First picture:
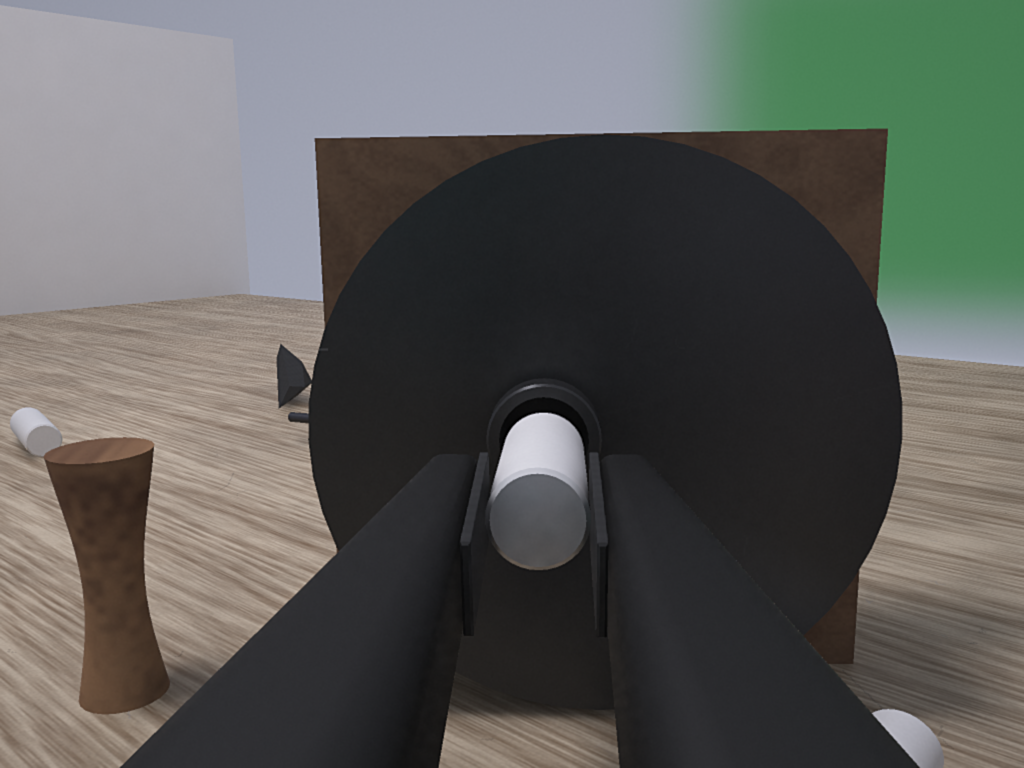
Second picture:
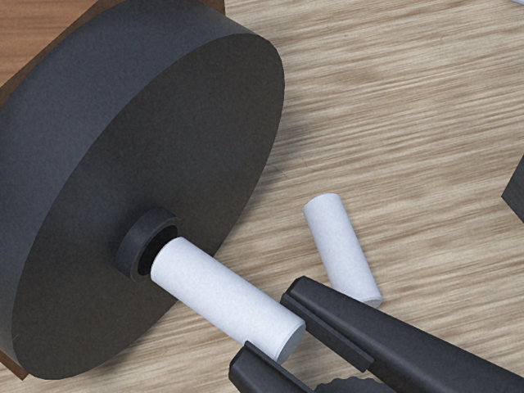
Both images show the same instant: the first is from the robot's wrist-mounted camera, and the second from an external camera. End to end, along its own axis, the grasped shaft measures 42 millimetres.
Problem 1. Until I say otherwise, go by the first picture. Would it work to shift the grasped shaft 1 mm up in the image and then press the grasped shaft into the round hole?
No. Tilt the grasped shaft's back end 3° down in the image, pivoting on its tip. Then make that move, and guide it straight in.
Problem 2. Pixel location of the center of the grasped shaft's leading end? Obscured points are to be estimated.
(543, 451)
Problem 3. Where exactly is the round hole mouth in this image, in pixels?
(543, 441)
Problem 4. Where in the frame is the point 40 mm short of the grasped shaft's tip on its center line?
(538, 517)
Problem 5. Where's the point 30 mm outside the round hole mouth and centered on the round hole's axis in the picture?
(540, 492)
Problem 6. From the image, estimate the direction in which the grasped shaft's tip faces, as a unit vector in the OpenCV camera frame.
[0.05, -0.15, 0.99]
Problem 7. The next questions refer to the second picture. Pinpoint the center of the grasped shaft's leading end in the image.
(166, 258)
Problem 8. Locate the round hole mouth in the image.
(158, 250)
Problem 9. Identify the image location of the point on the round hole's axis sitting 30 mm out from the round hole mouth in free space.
(245, 313)
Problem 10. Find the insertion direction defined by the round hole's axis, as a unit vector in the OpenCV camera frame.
[-0.80, -0.52, 0.30]
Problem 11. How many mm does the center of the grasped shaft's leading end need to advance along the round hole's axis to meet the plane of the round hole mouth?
3 mm
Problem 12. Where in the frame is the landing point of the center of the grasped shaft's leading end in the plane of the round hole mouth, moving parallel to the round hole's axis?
(158, 252)
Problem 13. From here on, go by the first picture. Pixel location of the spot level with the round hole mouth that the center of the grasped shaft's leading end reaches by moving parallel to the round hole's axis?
(544, 446)
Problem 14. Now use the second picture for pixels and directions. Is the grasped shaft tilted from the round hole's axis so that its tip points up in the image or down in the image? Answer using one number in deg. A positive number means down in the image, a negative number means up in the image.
1
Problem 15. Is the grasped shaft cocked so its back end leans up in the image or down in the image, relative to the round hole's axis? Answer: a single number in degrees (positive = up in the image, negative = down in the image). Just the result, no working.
1
